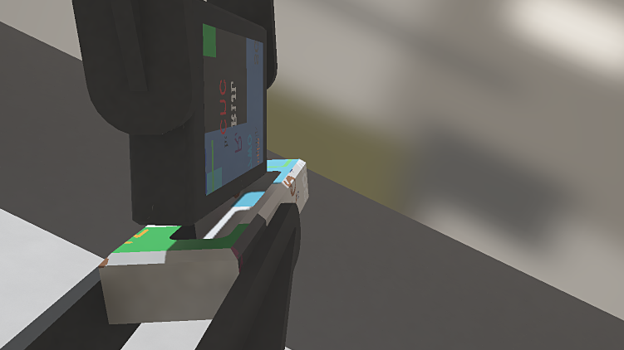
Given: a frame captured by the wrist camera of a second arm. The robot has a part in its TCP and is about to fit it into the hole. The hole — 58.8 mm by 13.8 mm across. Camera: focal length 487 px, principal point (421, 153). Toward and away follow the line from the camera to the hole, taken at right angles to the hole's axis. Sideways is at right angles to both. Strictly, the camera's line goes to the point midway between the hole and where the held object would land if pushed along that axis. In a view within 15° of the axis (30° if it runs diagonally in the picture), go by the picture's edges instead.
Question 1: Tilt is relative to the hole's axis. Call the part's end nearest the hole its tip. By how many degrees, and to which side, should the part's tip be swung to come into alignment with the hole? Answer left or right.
5 degrees, right

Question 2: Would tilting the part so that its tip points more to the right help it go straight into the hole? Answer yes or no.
yes

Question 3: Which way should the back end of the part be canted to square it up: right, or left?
It should be canted left.

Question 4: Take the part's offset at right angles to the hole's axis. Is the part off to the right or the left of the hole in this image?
The left

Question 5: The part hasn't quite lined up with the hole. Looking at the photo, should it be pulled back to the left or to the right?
It should be pulled back to the right.

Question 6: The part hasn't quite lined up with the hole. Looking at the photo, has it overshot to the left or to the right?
It has overshot to the left.

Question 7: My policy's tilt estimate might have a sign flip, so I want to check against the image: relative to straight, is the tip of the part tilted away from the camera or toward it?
The tip is tilted toward the camera.

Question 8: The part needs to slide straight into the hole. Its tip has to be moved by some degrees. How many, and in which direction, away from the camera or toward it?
4 degrees, away from the camera.

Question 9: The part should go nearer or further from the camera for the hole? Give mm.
Further, 15.2 mm.
